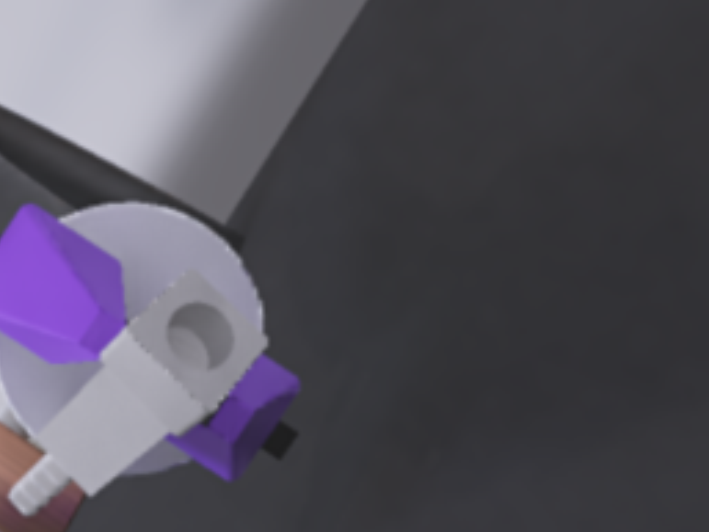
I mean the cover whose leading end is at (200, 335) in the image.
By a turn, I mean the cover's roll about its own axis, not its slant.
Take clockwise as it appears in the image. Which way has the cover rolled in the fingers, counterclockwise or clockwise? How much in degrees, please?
Clockwise, 16°
